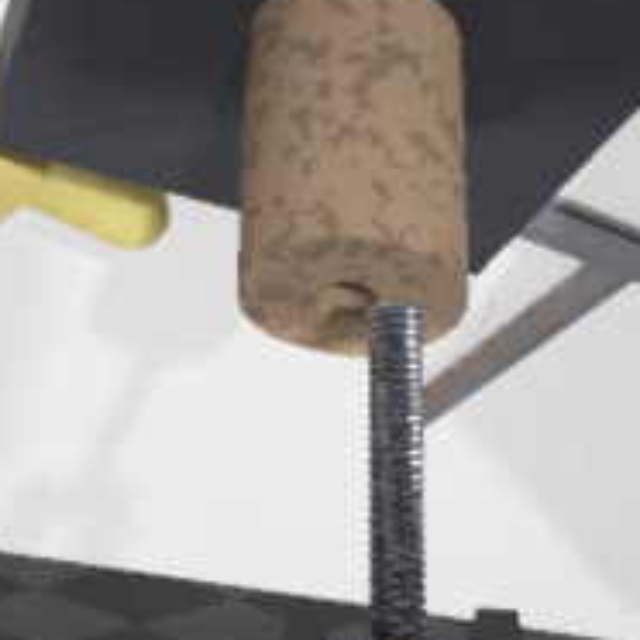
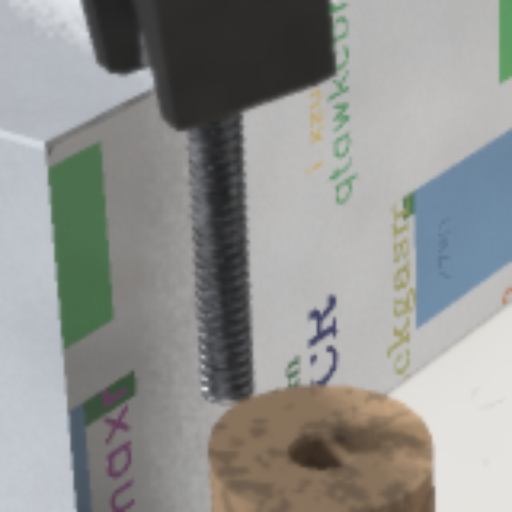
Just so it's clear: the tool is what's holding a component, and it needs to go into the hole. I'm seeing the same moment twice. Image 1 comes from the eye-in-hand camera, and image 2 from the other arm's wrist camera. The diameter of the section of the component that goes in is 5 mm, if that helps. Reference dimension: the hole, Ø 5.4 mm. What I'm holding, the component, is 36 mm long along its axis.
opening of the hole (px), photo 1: [345, 300]
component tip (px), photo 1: [395, 313]
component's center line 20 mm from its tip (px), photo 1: [396, 516]
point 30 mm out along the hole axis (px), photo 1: [343, 591]
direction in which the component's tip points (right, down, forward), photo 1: [0.01, -0.93, 0.37]
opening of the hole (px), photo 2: [322, 451]
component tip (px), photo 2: [228, 392]
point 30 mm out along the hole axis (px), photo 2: [313, 150]
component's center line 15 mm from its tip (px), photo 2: [220, 243]
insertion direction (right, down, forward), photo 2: [0.08, 0.91, 0.40]
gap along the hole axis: 6 mm
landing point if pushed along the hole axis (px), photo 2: [230, 447]
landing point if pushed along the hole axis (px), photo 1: [394, 258]
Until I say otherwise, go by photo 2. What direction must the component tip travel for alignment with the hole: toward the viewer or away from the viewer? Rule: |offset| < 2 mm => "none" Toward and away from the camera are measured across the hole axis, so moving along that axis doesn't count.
none
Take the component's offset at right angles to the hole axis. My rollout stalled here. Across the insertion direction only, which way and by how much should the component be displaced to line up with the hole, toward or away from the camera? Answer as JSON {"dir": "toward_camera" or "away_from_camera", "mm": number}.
{"dir": "toward_camera", "mm": 1}
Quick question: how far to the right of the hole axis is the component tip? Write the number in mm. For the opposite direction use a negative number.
-8
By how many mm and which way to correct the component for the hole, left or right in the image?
8 mm right
